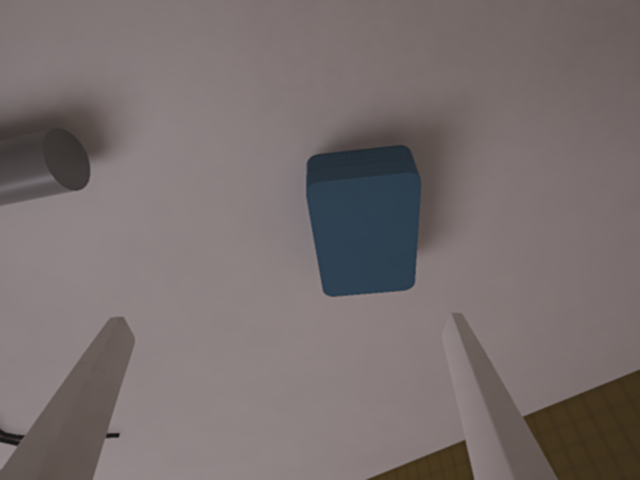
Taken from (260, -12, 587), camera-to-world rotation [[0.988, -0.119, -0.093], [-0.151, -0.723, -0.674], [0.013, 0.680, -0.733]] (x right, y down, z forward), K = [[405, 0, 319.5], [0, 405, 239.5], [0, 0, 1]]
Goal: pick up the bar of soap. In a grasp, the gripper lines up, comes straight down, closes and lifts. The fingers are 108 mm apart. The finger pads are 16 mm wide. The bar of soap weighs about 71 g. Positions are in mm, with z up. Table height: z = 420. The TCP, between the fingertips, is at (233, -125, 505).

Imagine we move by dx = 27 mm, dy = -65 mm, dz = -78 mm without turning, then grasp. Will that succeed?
Yes

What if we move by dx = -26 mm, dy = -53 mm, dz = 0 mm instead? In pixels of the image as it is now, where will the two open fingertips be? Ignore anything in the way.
(130, 402) and (378, 399)

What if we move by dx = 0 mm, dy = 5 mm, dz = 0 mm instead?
(122, 319) and (446, 315)

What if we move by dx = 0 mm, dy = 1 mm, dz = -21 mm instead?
(146, 279) and (432, 276)

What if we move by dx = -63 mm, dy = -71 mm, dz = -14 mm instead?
(85, 399) and (301, 396)

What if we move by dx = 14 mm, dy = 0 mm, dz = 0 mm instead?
(169, 323) and (488, 319)

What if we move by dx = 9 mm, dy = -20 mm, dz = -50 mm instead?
(204, 259) and (436, 257)

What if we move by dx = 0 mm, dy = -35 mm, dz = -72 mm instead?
(205, 252) and (409, 250)
